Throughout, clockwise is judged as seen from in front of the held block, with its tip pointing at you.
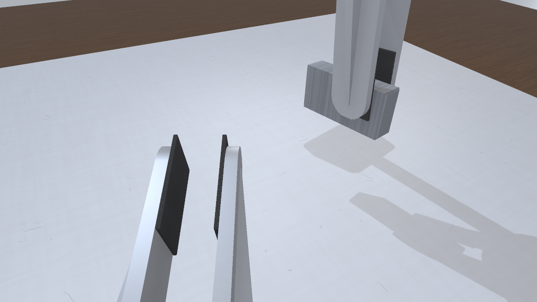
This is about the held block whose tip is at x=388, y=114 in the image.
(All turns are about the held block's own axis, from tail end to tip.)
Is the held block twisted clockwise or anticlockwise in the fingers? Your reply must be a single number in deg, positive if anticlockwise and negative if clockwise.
-5
